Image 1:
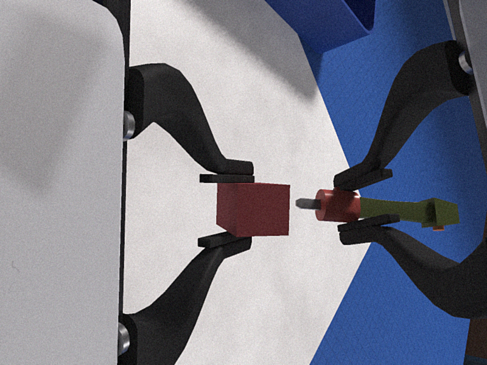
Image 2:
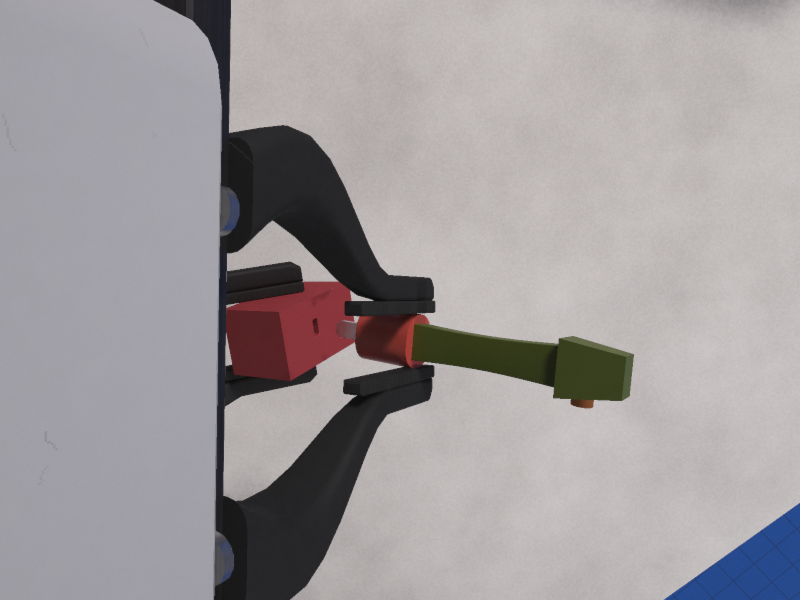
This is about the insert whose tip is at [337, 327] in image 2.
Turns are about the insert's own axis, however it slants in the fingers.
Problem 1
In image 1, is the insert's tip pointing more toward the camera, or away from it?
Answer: Toward
